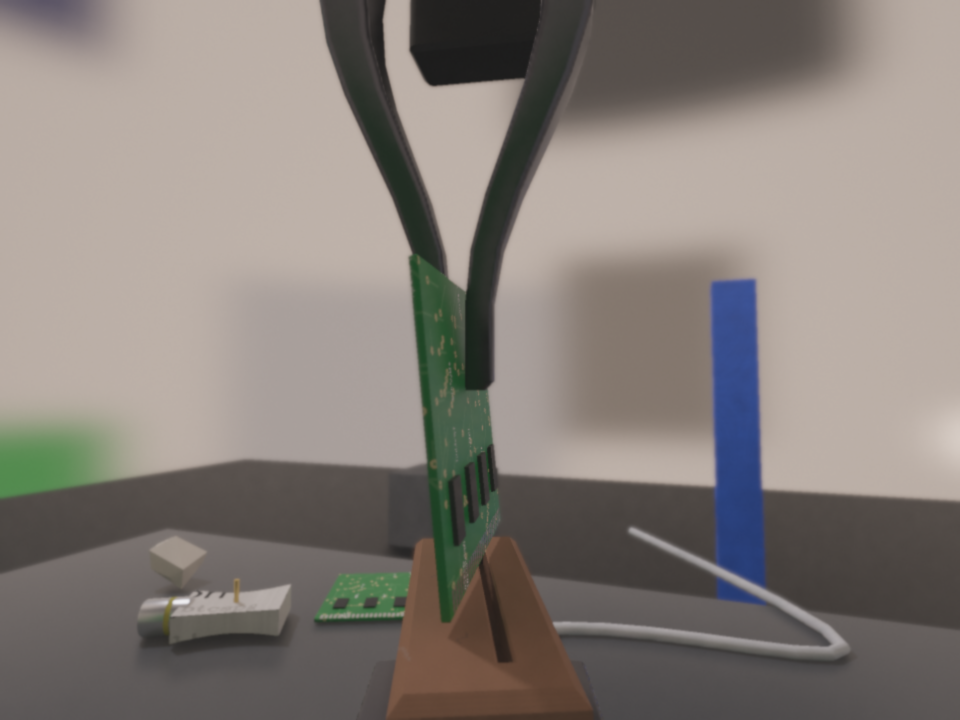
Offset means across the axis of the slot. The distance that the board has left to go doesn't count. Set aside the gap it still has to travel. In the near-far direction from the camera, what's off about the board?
It's too far from the camera.
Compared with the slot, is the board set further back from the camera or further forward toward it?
Further back
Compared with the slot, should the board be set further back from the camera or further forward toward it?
Further forward
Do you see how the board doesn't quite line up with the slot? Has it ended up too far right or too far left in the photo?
It's ended up too far left.
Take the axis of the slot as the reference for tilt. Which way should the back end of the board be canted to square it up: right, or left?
It should be canted right.
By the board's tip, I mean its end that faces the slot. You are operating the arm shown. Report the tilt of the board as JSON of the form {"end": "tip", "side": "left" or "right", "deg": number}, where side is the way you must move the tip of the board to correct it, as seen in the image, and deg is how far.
{"end": "tip", "side": "left", "deg": 5.2}
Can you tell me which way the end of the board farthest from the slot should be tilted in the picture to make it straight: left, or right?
Right
